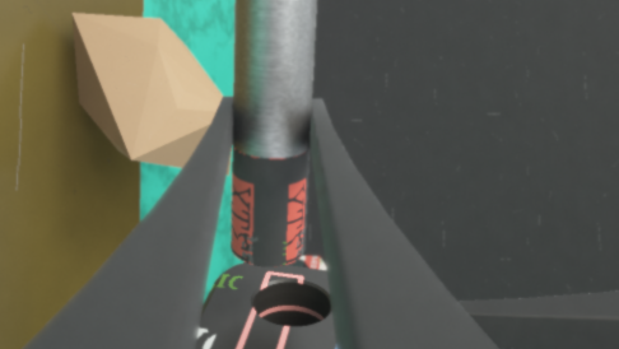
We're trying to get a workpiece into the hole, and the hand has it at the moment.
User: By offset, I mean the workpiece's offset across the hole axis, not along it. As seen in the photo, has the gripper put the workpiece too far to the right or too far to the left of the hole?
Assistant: It has put it too far to the left.
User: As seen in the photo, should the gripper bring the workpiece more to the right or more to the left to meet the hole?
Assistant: It should bring it more to the right.
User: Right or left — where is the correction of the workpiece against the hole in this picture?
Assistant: Right
